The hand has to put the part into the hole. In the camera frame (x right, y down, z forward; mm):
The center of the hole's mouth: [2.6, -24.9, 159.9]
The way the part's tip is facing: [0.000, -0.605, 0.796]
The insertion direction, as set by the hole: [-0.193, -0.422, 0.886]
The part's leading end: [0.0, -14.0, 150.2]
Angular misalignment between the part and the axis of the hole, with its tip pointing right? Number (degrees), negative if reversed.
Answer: 10.9
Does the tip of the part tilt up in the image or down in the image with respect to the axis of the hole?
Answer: up
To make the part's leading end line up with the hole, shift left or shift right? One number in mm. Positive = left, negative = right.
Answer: -5.2
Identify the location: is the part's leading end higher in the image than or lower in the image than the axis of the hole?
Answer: lower
